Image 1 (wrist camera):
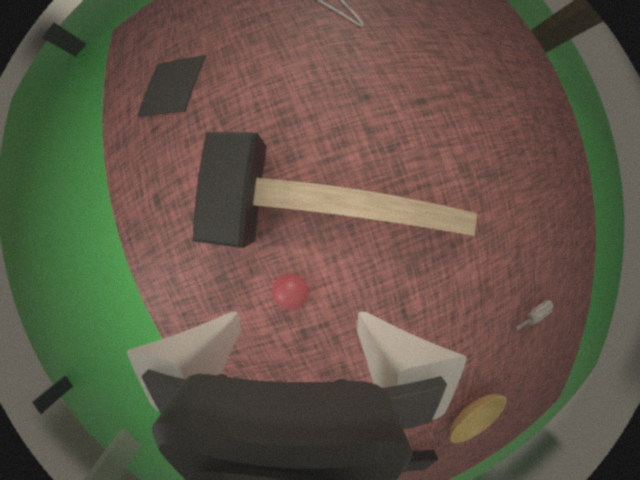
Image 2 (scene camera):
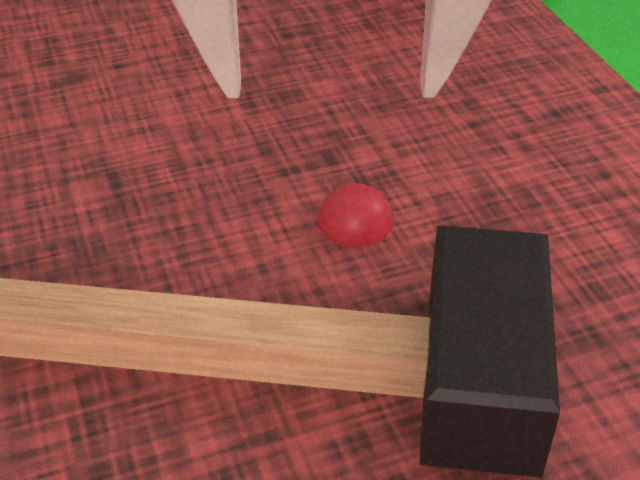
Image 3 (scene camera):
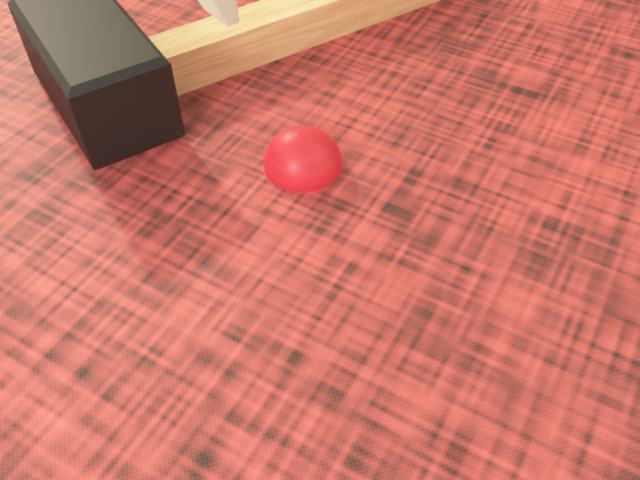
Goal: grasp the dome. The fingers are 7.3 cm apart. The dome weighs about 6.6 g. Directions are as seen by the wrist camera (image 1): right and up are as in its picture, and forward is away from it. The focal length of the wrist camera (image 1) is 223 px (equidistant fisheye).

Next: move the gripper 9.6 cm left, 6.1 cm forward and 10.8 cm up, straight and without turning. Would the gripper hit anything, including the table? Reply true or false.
true

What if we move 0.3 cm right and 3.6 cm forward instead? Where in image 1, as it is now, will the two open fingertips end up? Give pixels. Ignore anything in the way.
(258, 306) and (353, 305)

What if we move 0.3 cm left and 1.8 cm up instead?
(232, 294) and (353, 294)

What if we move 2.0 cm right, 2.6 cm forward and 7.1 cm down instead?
(283, 389) and (372, 385)

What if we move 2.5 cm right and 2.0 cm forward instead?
(283, 314) and (387, 310)
